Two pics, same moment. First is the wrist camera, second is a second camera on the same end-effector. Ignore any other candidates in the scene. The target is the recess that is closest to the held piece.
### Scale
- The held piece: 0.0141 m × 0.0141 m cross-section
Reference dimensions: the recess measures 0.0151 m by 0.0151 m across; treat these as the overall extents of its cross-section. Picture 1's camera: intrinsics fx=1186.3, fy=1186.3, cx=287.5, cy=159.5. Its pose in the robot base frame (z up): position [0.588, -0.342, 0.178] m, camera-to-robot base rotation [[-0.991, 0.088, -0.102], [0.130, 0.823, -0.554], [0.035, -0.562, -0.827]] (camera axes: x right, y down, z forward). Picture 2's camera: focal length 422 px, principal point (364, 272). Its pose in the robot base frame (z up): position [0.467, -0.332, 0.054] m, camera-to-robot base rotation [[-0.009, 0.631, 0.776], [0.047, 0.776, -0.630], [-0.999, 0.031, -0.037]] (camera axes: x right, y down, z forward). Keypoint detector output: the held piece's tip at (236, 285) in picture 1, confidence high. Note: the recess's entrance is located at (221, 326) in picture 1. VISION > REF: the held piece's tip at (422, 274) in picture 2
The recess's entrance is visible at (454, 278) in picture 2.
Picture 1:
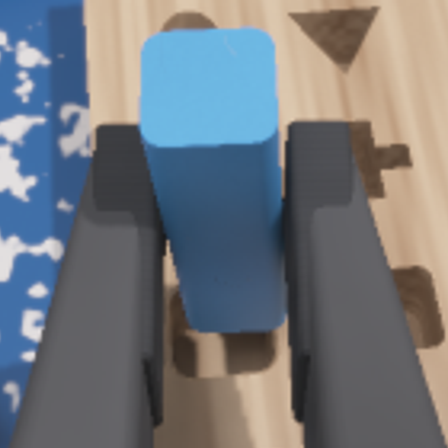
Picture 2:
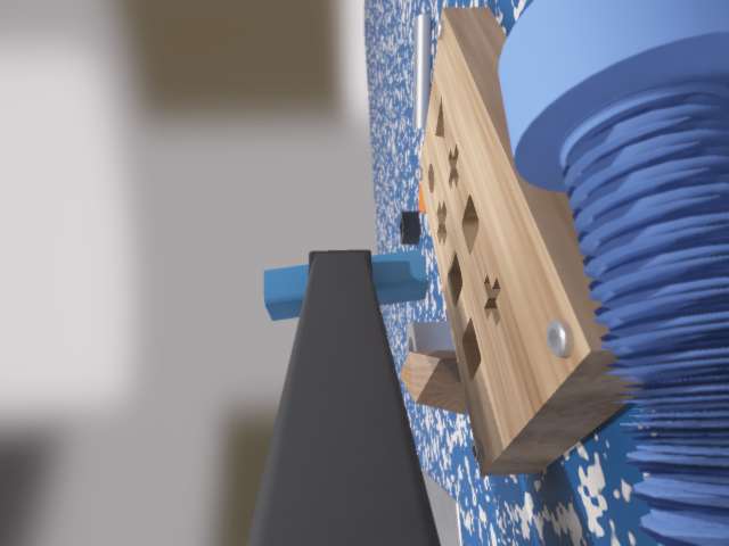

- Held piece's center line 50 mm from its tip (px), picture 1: (210, 100)
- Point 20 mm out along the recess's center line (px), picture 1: (219, 261)
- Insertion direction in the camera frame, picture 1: [-0.04, 0.56, 0.83]
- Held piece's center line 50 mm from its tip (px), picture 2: (277, 294)
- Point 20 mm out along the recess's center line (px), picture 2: (397, 280)
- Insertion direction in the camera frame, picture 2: [1.00, -0.03, 0.04]
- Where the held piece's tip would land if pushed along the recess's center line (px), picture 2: (455, 273)
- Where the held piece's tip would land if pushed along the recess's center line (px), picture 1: (236, 321)

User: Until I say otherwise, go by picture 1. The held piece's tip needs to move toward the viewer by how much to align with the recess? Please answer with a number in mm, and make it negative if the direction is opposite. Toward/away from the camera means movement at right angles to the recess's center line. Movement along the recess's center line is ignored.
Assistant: 1

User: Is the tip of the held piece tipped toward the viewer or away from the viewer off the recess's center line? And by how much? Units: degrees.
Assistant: Away, 5°

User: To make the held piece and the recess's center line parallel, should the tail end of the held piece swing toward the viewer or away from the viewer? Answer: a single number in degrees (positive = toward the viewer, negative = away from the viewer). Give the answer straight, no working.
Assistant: -5

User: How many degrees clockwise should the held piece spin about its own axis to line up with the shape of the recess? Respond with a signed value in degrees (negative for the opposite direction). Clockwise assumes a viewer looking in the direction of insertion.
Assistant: -5

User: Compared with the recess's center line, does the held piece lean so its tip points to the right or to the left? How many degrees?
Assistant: Right, 3°

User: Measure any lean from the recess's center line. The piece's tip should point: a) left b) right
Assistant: a

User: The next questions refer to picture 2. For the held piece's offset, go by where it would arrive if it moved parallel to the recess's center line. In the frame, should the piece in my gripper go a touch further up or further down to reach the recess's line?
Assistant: down

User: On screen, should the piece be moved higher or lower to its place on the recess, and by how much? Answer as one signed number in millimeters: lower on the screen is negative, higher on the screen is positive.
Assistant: -2 mm
